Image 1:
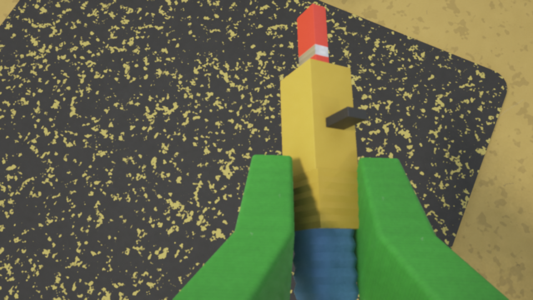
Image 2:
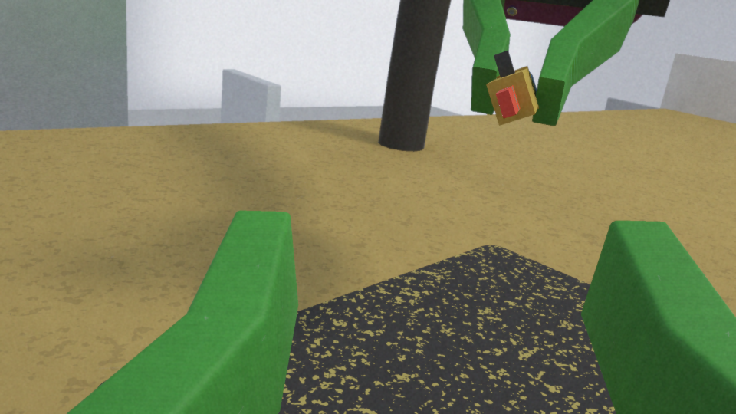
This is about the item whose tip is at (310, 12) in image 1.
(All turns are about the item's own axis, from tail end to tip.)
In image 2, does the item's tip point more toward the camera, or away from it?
toward
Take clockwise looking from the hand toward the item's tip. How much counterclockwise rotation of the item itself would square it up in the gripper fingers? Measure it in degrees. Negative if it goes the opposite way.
28
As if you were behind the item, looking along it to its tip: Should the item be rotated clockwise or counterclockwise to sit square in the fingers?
counterclockwise
